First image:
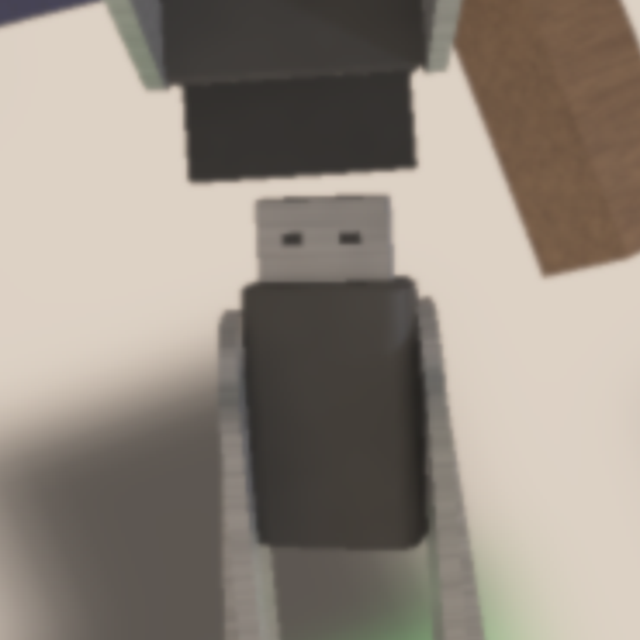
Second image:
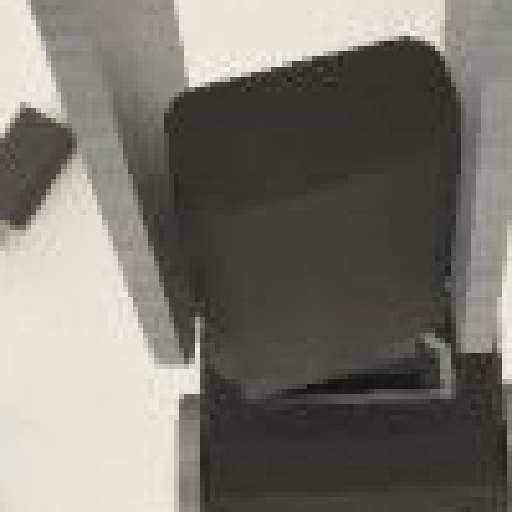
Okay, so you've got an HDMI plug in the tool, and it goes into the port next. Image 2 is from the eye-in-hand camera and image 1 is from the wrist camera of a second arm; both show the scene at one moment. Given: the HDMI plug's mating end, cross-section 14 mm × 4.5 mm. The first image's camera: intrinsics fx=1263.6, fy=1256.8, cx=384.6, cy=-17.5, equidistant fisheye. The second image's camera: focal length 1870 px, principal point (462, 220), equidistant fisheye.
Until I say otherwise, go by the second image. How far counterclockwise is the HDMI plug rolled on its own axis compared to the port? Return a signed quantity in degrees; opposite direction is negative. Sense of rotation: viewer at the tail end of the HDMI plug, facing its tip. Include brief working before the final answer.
Across its tip, its midline runs from (237, 377) to (408, 331)
Matched to the port, that would run from (234, 357) to (411, 351)
So it's rolled about 14° counterclockwise
So: 14
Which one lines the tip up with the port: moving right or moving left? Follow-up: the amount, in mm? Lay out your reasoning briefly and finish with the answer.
Tip at (323, 354), port at (348, 363)
Gap along the axis ≈ 2.3 mm
Pushed straight in, it lands at (324, 365)
Its miss has a component of 24.3 px left
Scale that way ≈ 12.49 px/mm
Offset = 24.3 / 12.49 = 1.9 mm
So: right, 1.9 mm
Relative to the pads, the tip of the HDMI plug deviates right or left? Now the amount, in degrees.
left, 1°
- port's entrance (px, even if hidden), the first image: (304, 175)
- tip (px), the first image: (324, 196)
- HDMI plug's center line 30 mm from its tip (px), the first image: (338, 473)
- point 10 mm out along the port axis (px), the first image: (311, 269)
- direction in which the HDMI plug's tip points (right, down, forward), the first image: [-0.05, -0.99, 0.12]
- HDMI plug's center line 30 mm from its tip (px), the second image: (316, 177)
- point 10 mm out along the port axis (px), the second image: (345, 313)
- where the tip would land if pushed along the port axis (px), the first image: (322, 174)
